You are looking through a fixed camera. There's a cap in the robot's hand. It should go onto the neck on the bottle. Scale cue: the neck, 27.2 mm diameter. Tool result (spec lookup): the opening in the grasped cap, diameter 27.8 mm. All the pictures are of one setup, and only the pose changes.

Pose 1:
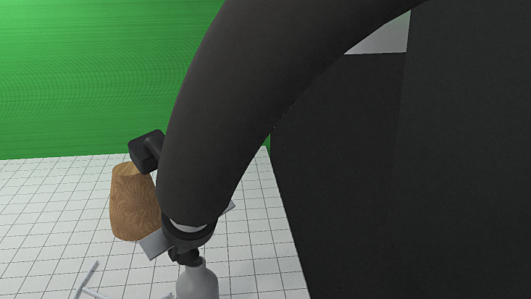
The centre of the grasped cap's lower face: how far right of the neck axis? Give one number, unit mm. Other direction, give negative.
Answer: -8.5

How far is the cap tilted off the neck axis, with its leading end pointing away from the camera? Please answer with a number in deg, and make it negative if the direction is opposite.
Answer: 6

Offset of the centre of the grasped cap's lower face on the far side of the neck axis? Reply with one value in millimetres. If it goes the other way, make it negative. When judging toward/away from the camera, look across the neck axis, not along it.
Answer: -0.3

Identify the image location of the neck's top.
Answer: (195, 261)

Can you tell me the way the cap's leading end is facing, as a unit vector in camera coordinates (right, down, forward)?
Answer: [0.23, 0.83, 0.51]

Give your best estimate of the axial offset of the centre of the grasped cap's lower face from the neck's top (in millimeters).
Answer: 9.7

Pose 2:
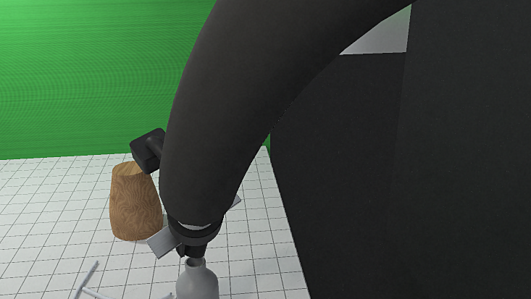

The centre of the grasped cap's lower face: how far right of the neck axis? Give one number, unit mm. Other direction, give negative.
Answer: -2.2

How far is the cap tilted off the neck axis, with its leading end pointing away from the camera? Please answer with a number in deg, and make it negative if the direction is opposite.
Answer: -8

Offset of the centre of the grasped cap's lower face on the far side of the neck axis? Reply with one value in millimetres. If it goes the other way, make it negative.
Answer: -1.2

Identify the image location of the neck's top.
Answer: (195, 261)

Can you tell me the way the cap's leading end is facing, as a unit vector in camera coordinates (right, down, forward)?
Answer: [-0.28, 0.94, 0.20]

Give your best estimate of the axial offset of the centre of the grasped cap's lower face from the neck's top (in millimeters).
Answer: 15.5

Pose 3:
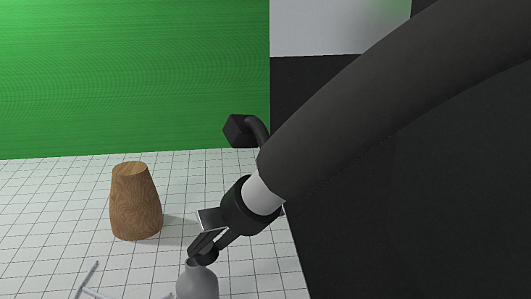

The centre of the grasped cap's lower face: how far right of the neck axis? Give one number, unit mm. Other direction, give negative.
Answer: 16.8

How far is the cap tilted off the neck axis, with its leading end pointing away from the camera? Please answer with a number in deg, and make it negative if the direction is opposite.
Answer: 9

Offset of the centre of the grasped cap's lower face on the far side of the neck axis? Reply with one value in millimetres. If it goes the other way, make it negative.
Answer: -5.8

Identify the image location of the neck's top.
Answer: (195, 261)

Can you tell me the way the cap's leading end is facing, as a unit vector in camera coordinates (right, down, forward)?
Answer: [0.32, 0.77, 0.55]

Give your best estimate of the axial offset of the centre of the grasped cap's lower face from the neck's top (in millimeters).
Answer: 10.0

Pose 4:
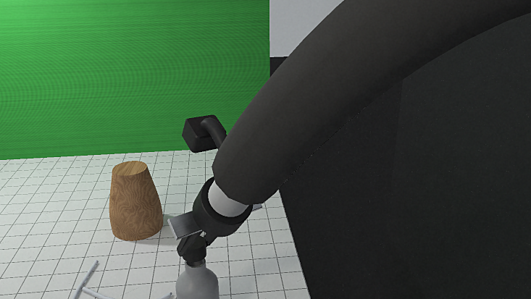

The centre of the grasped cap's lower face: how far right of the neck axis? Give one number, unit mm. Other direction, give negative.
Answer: 0.0

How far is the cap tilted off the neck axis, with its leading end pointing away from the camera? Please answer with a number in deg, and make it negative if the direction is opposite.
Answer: 0

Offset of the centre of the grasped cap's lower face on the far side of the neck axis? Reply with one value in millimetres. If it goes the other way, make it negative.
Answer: 0.0

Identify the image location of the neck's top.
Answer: (195, 261)

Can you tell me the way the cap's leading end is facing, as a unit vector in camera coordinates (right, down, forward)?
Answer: [0.01, 0.92, 0.40]

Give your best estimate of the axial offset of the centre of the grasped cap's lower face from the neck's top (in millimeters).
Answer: 10.2

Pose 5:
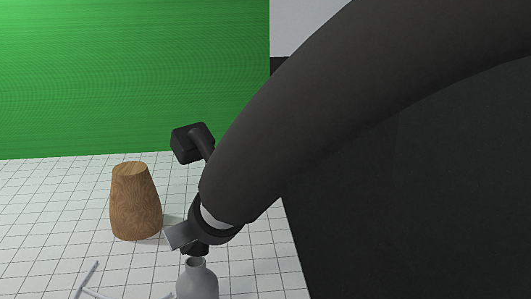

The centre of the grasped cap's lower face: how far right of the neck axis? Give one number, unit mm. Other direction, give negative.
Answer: 2.9

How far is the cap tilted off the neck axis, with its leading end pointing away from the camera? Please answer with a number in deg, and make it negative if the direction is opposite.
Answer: -11

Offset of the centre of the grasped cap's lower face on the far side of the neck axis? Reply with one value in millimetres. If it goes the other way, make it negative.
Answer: -5.0

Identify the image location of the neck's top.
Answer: (195, 261)

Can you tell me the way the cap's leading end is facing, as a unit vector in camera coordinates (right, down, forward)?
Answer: [-0.10, 0.98, 0.19]

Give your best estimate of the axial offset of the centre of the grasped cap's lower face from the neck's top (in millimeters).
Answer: 18.3

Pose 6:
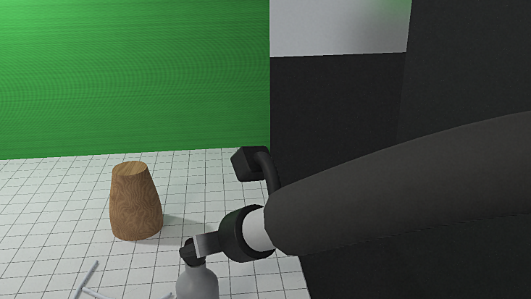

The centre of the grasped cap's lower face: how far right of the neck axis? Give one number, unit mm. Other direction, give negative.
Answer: -1.3

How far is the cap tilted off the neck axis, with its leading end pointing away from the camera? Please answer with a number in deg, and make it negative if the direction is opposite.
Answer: 9

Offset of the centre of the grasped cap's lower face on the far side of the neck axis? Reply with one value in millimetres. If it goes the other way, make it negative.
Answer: 2.5

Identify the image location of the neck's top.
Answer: (195, 261)

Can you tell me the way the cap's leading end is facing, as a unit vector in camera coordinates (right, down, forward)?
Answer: [-0.27, 0.84, 0.47]

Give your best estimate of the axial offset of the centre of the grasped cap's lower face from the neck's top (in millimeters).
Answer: 5.3

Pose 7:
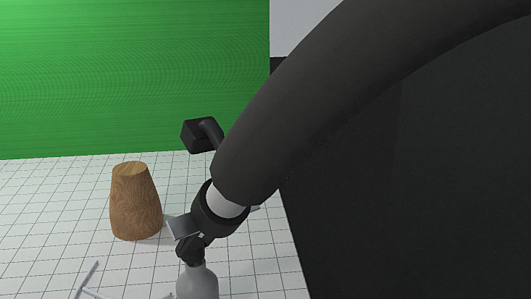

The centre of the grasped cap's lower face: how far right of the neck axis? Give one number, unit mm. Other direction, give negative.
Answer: -2.1

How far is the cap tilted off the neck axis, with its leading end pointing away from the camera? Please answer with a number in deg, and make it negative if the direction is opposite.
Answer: 0

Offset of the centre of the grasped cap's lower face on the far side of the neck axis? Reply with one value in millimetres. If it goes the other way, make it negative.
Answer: 0.9

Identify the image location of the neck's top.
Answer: (195, 261)

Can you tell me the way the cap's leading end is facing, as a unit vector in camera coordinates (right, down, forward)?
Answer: [0.01, 0.92, 0.40]

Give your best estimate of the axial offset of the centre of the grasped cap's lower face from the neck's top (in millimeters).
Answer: 8.4

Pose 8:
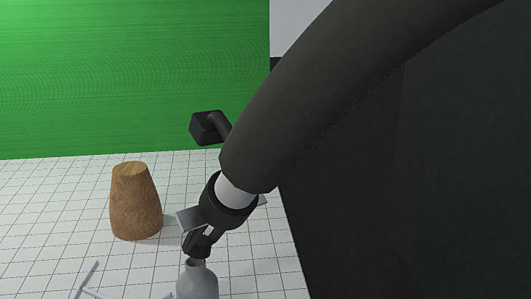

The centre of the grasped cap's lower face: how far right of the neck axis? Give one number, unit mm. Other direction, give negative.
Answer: 4.9

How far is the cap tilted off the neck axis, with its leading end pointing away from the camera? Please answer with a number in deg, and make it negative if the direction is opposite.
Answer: -6

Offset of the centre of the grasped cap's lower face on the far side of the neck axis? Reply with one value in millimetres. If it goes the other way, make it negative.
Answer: 2.0

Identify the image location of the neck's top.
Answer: (195, 261)

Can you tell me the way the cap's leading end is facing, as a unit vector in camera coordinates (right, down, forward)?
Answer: [-0.18, 0.95, 0.26]

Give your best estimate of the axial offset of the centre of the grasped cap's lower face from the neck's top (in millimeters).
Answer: 10.7
